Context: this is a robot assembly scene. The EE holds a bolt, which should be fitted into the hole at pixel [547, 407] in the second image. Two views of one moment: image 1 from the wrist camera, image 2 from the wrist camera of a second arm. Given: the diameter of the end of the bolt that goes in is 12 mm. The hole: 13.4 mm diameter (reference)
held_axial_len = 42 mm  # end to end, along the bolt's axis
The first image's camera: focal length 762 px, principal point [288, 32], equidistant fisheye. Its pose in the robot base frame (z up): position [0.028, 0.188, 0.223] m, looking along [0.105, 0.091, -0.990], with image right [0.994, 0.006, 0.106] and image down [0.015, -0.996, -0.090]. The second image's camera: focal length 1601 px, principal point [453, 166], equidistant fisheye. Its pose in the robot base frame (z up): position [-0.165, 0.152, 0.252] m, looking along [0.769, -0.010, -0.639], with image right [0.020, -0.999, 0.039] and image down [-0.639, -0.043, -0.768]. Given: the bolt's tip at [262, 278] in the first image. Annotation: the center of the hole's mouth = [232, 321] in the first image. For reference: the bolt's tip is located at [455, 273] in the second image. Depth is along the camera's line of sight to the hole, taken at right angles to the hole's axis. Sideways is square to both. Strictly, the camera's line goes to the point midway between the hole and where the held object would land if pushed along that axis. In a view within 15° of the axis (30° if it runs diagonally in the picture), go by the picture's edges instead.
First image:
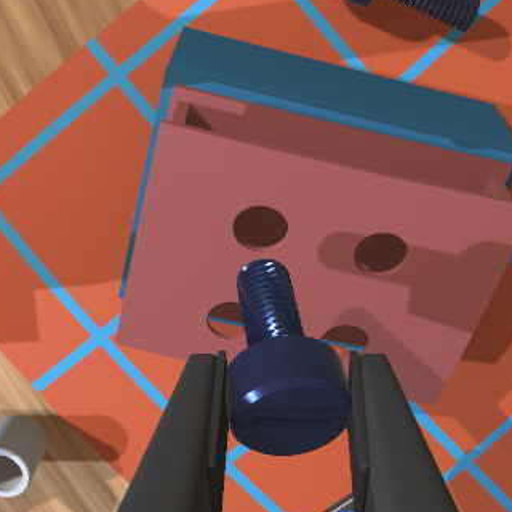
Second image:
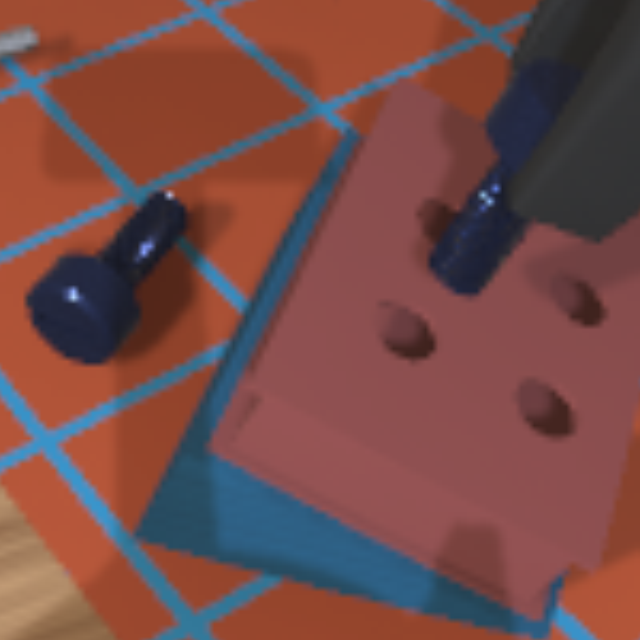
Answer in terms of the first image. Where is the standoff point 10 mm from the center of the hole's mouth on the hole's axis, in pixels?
[229, 346]
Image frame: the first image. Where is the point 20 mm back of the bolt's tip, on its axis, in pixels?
[275, 340]
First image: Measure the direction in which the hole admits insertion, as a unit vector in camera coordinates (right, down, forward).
[0.00, -0.32, 0.95]
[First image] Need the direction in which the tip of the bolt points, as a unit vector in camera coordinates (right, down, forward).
[-0.16, -0.37, 0.92]
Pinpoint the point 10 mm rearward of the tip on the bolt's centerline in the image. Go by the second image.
[483, 234]
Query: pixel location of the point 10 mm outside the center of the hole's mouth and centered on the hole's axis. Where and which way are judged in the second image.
[573, 378]
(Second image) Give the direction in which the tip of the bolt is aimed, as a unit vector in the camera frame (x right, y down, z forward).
[-0.49, 0.71, 0.51]
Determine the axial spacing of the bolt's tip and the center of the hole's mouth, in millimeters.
17.4
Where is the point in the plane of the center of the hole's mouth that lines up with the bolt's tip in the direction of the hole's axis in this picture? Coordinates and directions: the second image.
[414, 327]
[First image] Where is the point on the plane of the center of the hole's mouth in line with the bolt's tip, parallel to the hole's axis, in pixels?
[264, 234]
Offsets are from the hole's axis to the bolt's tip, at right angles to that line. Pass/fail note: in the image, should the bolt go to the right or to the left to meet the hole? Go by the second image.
To the right
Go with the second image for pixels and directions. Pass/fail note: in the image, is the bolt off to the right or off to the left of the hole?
Off to the left
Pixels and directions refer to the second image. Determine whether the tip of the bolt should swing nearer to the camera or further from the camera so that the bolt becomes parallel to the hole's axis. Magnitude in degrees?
10° further
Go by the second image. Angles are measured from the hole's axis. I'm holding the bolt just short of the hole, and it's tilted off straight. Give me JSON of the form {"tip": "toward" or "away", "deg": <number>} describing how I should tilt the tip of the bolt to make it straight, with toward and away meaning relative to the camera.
{"tip": "away", "deg": 10}
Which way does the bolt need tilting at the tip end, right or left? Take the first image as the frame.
Right
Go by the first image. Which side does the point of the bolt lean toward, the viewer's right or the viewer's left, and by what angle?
The viewer's left, 9°
